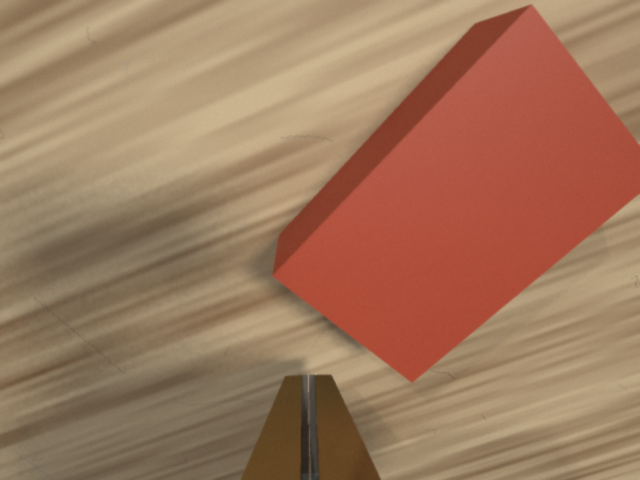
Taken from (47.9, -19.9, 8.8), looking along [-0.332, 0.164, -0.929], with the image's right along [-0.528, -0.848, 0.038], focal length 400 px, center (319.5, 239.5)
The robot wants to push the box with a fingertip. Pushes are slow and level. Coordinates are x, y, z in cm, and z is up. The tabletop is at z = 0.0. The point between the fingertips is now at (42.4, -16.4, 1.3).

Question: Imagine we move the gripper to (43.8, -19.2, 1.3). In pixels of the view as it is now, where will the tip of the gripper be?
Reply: (382, 277)

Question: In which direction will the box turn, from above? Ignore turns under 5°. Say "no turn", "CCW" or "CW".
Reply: no turn

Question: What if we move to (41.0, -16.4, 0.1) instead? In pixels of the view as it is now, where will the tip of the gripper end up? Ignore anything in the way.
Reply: (334, 381)

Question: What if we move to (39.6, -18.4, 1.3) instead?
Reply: (433, 419)
